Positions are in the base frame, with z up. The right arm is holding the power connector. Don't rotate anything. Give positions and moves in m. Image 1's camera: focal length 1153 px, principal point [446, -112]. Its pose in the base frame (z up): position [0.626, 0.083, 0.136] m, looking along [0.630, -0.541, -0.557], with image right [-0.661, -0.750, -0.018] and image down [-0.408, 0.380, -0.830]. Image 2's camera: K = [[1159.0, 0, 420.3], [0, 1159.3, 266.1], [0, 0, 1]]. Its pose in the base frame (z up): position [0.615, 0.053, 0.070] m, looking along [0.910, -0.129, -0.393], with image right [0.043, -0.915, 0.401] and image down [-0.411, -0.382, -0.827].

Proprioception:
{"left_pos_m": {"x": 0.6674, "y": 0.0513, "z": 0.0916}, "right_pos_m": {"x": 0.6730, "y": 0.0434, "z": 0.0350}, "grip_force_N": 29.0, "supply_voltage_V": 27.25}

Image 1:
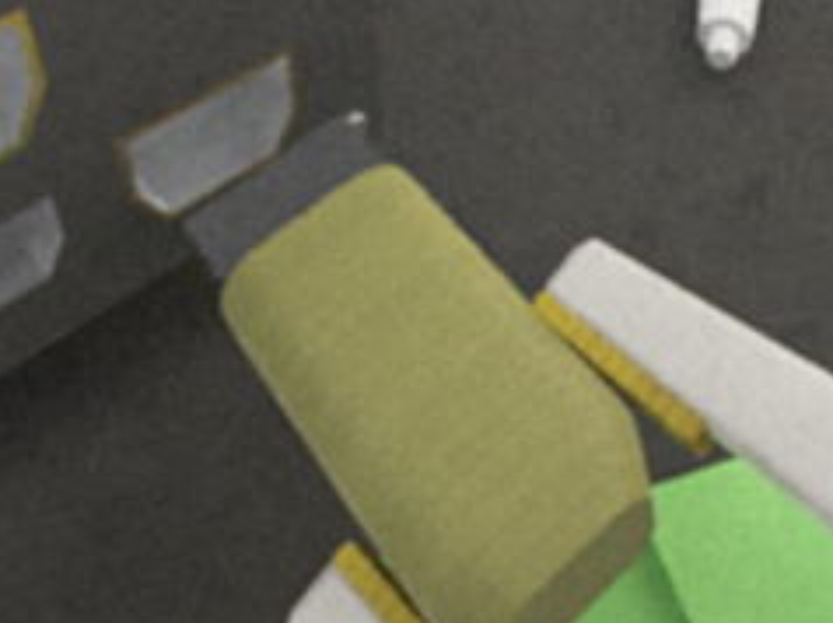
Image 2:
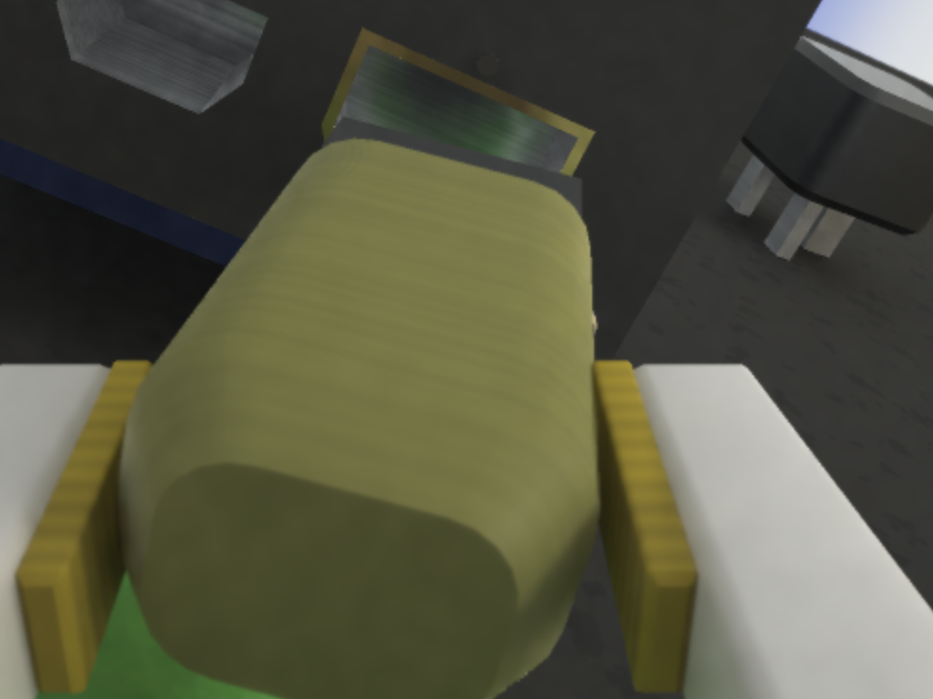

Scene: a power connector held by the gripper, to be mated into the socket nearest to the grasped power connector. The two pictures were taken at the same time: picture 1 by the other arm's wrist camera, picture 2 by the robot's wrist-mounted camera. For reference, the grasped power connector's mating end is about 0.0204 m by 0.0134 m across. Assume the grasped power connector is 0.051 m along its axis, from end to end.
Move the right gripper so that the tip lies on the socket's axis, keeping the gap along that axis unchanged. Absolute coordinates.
{"x": 0.6730, "y": 0.0444, "z": 0.0364}
